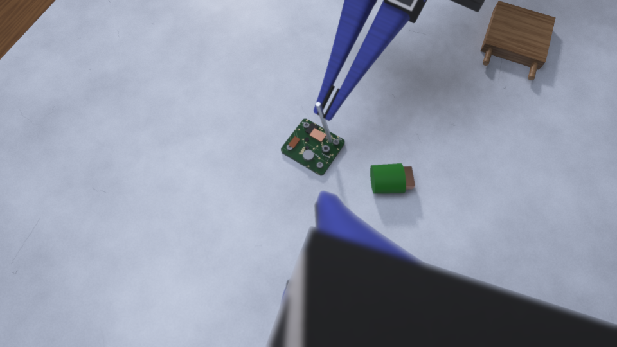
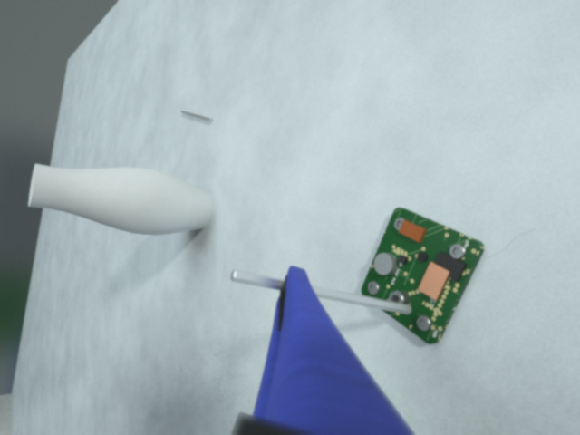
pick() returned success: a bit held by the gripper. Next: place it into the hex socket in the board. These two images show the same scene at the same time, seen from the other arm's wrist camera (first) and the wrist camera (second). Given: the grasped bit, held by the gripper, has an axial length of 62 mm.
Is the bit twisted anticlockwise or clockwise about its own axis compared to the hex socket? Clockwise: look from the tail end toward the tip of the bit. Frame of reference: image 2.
clockwise
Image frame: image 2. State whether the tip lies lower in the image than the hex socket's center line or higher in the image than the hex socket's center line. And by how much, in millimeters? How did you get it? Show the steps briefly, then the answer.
Tip at (408, 309), hex socket at (395, 299)
Gap along the axis ≈ 1.1 mm
Pushed straight in, it lands at (410, 309)
Its miss has a component of 11.1 px toward the bottom of the picture
Scale that way ≈ 3.15 px/mm
Offset = 11.1 / 3.15 = 3.5 mm
So: lower, 3.5 mm
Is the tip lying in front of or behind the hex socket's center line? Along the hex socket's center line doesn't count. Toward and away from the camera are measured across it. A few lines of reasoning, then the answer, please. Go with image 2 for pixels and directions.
Image 2: tip at (408, 309), hex socket at (395, 299)
Image 1: tip at (330, 141), hex socket at (325, 148)
Let g be the gap along the axis, d the offset away from image 2's camera, and s the offset downward in image 2
s ≈ 3.5 mm
In image 2 it looks -3.7 mm out along the axis: 0.55 g + 0.84 d - 0.02 s = -3.7
In image 1 it looks 5.4 mm out along the axis: 0.46 g - 0.88 d + 0.14 s = 5.4
Solving: g = 1.1 mm, d = -5.0 mm
So: in front
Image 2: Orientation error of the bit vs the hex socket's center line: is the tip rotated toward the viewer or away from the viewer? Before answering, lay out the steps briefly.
Tip at (408, 309)
50 mm back along its center line: (274, 283)
If it were straight, that would be at (290, 319)
The difference has a component of 18.6 px away from the viewer
At about 2.61 px/mm, that's 18.6 / 2.61 = 7.1 mm
Its tail end leans asin(7.1 / 50) = 8° that way, so its tip points toward the viewer
So: toward
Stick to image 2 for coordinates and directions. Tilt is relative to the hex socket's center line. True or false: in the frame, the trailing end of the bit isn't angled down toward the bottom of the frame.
True
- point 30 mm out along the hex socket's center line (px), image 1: (328, 126)
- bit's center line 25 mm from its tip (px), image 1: (326, 128)
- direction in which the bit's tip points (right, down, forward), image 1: [0.17, 0.25, 0.95]
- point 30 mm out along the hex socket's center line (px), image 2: (335, 302)
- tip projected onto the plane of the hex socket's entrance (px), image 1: (330, 141)
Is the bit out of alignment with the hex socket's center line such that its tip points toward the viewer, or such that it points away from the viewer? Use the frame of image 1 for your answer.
away
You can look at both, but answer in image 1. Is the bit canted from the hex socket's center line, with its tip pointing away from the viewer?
yes
